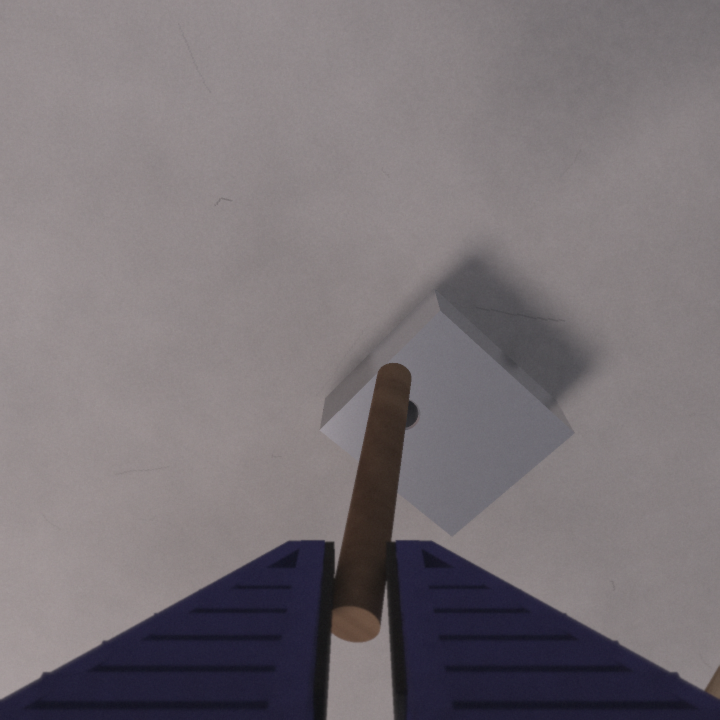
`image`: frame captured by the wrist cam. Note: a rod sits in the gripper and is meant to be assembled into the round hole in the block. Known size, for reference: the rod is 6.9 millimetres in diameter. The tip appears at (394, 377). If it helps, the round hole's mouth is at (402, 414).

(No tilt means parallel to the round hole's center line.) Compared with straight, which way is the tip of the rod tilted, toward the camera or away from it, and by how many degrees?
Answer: Toward the camera, 9°

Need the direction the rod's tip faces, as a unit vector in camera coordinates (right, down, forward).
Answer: [0.13, -0.51, 0.85]

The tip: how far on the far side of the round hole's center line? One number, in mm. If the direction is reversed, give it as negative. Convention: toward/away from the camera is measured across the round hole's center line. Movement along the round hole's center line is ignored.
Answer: -27.1

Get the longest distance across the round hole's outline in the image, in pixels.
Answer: 33 px

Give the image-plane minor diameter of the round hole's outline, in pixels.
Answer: 29 px

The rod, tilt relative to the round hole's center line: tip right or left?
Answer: Right

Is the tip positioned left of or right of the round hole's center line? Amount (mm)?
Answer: Left, 1.3 mm

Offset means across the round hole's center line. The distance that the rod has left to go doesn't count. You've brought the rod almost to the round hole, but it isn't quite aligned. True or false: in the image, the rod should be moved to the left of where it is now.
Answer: False

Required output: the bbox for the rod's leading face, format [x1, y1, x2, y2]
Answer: [377, 362, 411, 391]

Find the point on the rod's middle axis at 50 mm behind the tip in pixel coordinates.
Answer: (361, 576)

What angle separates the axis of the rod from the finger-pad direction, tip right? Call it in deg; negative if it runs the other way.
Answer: 8

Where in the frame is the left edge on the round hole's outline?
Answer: (385, 415)

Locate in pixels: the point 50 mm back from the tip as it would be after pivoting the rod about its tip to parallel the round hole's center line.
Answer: (402, 532)
